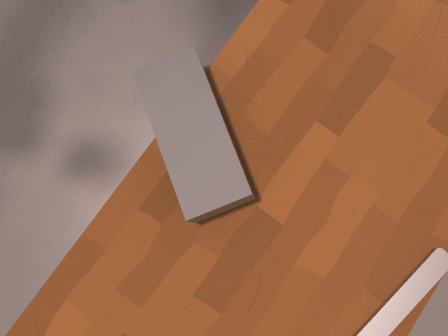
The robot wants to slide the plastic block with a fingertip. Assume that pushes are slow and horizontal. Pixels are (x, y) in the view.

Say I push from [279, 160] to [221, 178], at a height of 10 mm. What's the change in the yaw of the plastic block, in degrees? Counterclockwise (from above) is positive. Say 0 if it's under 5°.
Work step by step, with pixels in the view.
In the view, it goes mostly left.
The center of mass is at [195, 136].
The push's line passes below the center of mass.
Pushing left, below the center of mass, turns it clockwise.
Answer: -21
